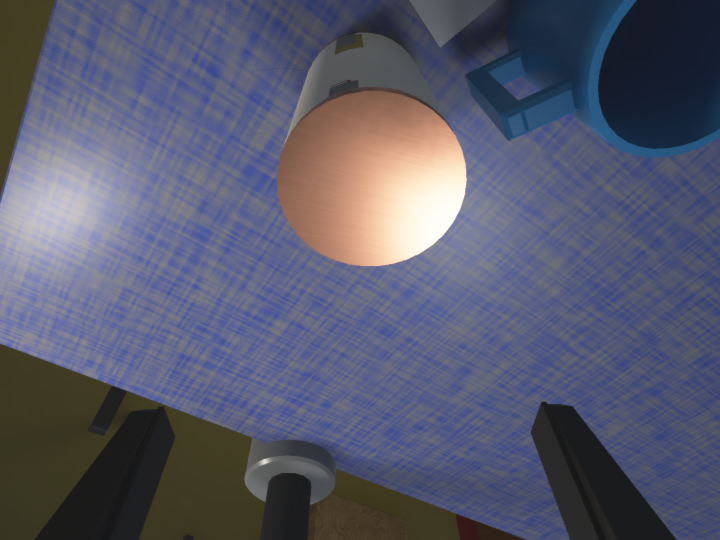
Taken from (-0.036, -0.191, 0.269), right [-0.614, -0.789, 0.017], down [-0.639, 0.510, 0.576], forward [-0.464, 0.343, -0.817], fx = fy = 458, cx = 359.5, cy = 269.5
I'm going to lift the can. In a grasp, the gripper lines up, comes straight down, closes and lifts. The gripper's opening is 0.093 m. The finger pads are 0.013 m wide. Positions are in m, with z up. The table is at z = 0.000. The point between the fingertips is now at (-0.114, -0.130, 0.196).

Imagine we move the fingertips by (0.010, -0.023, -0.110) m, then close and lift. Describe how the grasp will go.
It's held firmly, and lifts cleanly.
